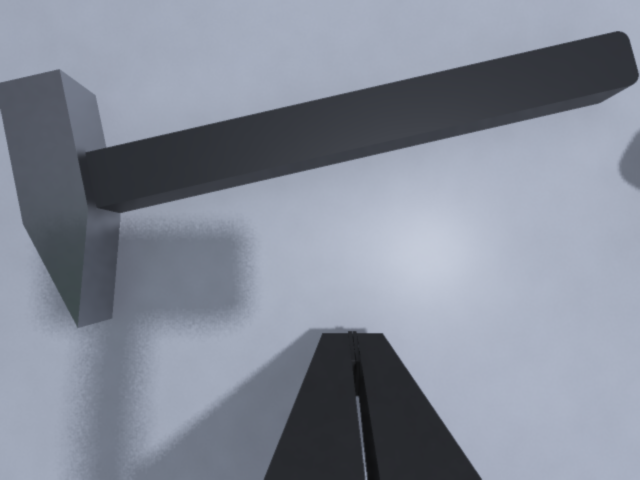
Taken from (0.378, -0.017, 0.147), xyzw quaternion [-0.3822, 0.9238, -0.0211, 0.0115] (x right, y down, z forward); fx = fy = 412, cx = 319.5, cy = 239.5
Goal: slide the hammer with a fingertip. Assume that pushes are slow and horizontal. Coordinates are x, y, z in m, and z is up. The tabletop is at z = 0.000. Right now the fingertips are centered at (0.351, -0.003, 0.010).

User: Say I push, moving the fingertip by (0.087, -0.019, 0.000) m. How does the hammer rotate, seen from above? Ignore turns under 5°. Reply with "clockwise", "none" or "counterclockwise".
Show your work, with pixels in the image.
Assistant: The push goes from (351, 347) to (208, 124).
In the image, it goes mostly up.
The center of mass is at (106, 174).
The push's line passes right of the center of mass.
Pushing up, right of the center of mass, turns it counterclockwise.
Answer: counterclockwise

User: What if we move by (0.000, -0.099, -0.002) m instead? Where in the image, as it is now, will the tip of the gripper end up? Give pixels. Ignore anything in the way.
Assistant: (556, 138)

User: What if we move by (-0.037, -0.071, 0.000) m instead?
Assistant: (581, 273)

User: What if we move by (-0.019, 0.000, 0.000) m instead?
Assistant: (391, 387)
